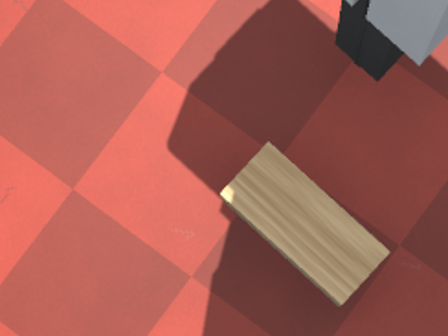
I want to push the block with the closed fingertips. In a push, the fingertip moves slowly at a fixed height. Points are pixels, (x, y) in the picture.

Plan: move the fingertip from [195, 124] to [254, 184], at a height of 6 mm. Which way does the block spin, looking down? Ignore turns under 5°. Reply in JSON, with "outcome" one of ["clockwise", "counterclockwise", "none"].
{"outcome": "none"}
